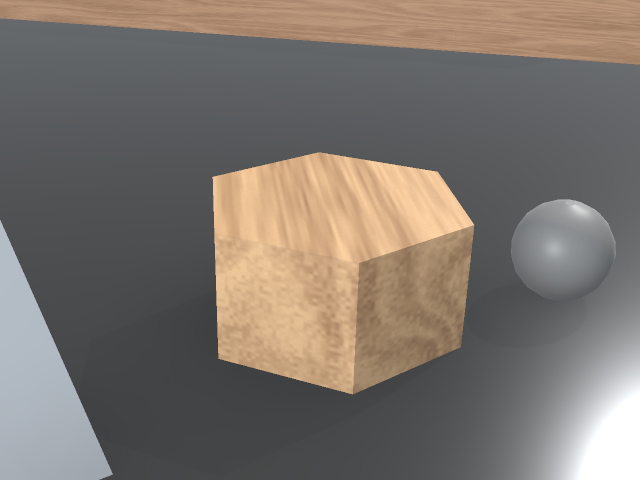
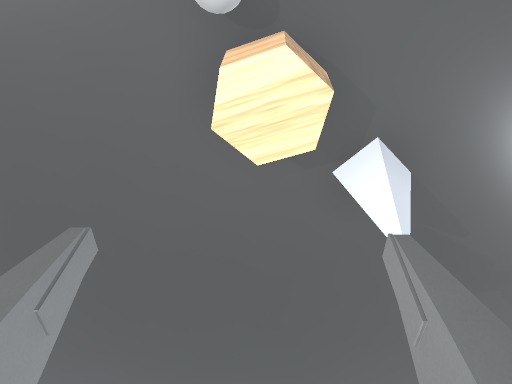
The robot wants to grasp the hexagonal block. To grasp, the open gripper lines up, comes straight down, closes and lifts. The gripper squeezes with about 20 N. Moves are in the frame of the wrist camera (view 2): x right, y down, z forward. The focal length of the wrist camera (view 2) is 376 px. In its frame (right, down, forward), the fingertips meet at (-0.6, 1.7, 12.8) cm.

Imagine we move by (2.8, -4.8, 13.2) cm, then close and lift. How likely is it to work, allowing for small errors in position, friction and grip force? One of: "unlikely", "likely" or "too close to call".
unlikely
